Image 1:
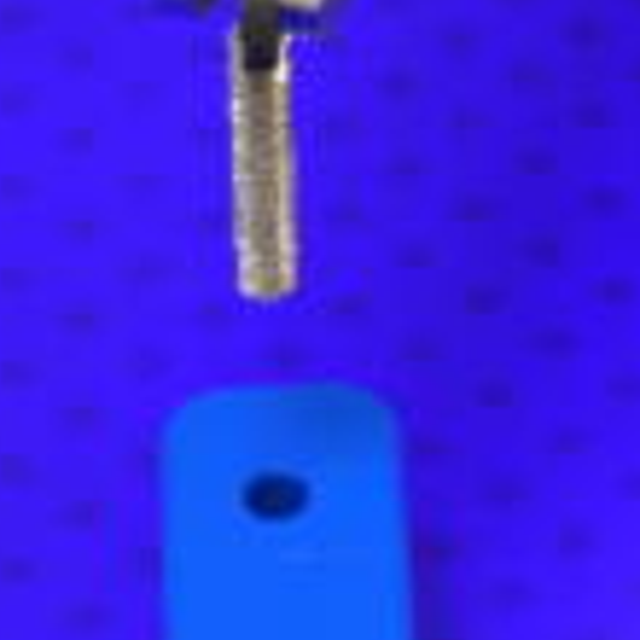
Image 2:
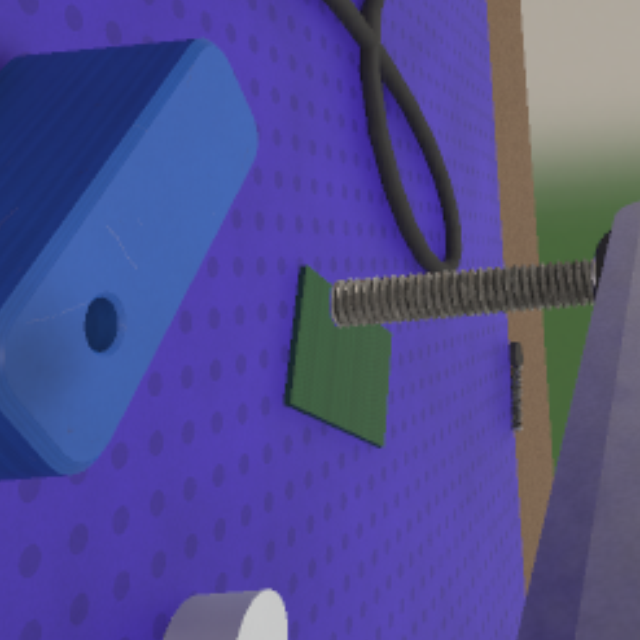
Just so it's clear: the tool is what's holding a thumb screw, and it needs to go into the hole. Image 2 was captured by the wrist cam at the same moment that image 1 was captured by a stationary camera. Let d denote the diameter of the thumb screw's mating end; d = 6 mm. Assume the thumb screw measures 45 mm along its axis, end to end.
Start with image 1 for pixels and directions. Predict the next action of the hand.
It's lined up and straight, so guide it straight in.
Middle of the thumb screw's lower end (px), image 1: (268, 282)
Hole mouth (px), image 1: (276, 492)
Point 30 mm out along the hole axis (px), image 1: (267, 277)
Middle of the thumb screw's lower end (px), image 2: (337, 304)
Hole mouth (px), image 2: (105, 324)
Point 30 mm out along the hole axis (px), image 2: (343, 303)
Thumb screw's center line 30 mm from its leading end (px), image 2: (578, 283)
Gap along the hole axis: 29.3 mm
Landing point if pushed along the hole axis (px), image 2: (105, 324)
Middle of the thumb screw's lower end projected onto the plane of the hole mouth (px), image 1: (276, 492)
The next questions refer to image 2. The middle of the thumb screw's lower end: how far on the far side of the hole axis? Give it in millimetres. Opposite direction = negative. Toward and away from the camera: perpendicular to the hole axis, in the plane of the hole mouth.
0.0
